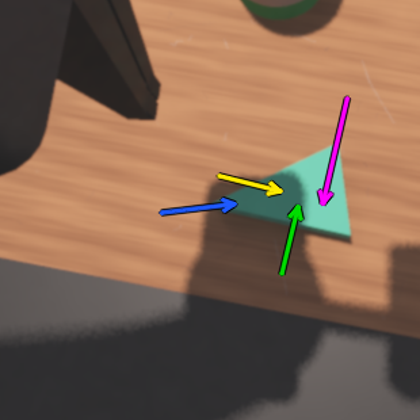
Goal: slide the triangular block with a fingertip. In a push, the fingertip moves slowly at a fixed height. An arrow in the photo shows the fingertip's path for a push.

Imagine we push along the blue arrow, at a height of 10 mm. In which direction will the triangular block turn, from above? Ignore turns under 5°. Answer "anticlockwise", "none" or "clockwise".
none
